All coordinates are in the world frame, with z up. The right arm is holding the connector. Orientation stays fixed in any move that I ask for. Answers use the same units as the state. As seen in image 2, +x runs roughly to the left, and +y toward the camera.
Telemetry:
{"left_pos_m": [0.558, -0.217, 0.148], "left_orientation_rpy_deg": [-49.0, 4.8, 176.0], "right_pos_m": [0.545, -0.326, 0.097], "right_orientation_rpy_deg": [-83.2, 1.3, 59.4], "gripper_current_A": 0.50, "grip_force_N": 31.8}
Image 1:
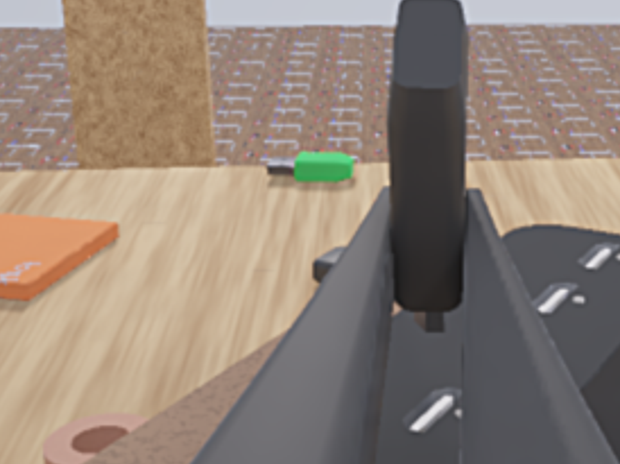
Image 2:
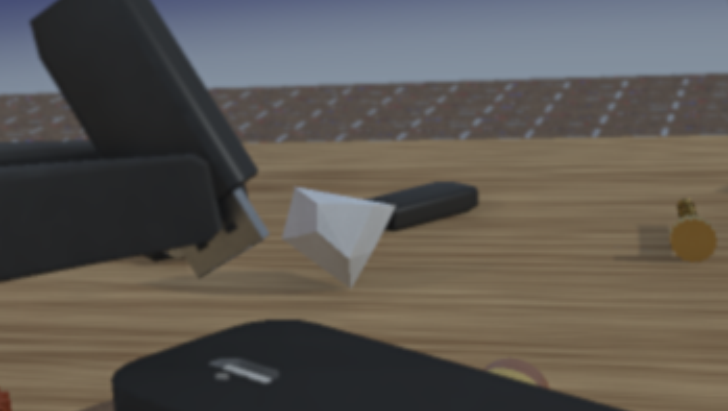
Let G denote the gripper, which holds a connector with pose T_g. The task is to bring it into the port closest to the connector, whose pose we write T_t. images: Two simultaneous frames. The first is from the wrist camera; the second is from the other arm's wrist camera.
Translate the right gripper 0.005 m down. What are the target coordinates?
[0.545, -0.326, 0.092]
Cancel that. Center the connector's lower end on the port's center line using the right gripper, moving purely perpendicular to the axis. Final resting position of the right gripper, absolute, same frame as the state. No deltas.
[0.545, -0.326, 0.097]
